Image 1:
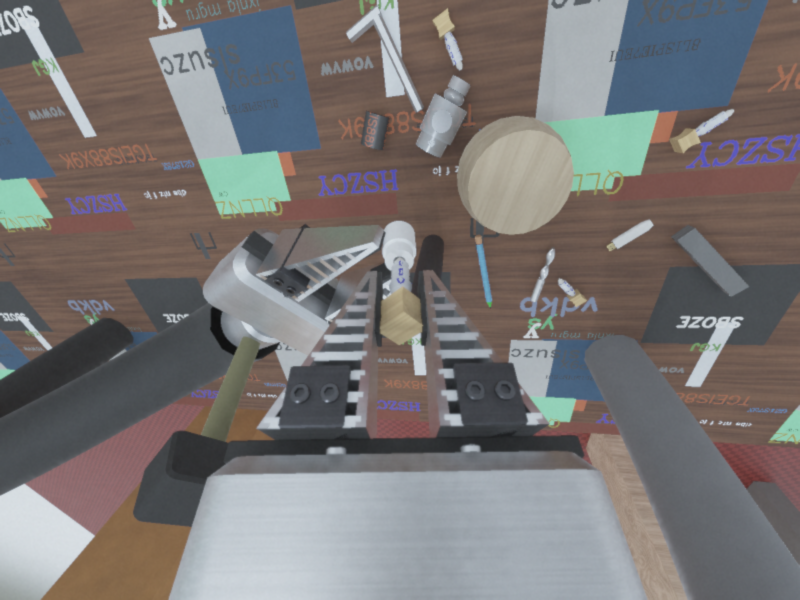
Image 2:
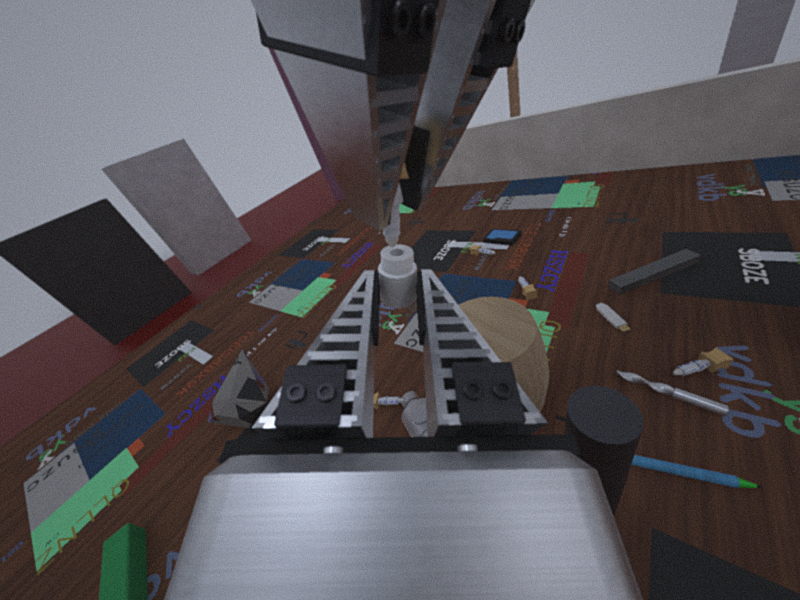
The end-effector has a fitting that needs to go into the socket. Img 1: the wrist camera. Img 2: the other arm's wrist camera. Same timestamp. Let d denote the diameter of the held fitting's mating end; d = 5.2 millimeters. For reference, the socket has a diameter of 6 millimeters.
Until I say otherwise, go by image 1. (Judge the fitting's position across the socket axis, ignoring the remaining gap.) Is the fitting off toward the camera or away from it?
toward
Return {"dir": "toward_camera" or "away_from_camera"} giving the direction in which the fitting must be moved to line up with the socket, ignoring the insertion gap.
{"dir": "away_from_camera"}
